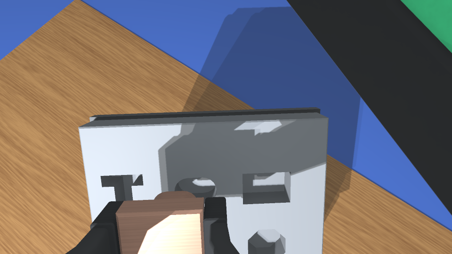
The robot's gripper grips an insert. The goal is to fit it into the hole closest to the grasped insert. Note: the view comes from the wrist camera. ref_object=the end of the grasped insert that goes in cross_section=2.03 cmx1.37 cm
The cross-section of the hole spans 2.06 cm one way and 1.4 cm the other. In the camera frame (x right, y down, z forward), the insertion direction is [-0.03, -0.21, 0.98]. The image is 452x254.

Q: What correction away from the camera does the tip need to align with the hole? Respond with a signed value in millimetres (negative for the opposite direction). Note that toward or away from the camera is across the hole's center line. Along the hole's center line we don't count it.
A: -3
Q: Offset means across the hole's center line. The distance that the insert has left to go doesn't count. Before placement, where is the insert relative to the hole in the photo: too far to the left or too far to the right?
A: It's too far to the left.
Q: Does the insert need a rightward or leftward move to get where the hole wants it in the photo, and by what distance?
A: Rightward, 7 mm
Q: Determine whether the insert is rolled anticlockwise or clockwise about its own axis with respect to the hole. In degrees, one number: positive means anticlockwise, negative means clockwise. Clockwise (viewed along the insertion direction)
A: 0
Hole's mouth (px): [195, 191]
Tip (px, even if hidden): [176, 204]
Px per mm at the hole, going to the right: 2.0
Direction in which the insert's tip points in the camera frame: [-0.03, -0.21, 0.98]
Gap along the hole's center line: 12 mm
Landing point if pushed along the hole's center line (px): [179, 192]
